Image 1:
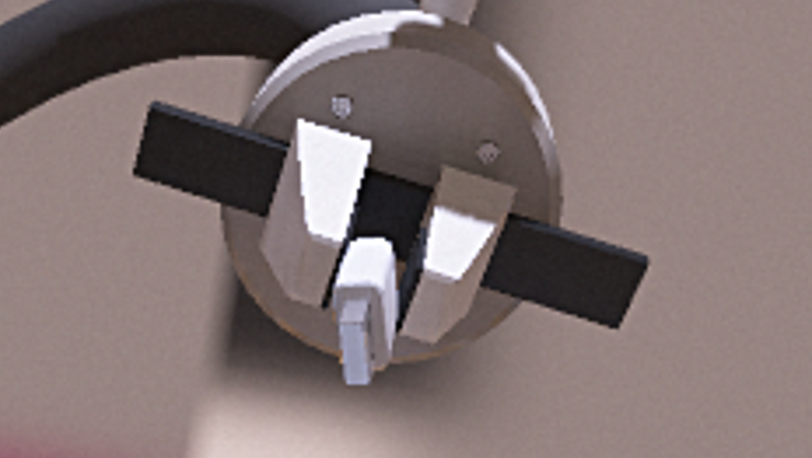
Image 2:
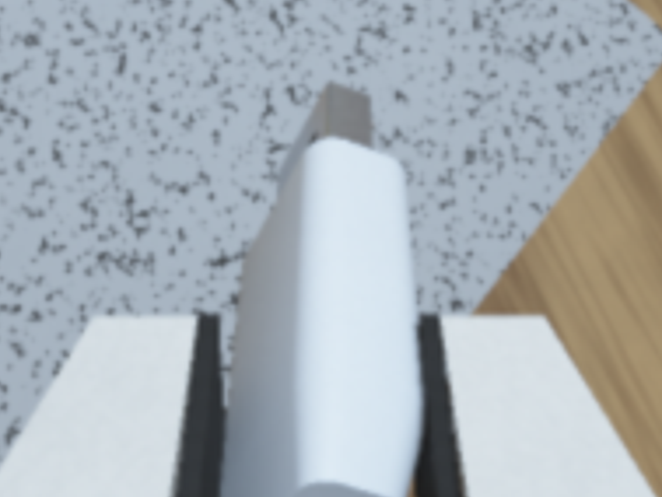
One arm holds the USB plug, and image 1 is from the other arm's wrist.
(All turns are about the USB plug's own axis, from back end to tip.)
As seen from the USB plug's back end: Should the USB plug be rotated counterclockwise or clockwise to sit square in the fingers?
Counterclockwise
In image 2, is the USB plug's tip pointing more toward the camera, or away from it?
Away
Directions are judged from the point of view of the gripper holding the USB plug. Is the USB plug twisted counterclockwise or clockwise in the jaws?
Clockwise
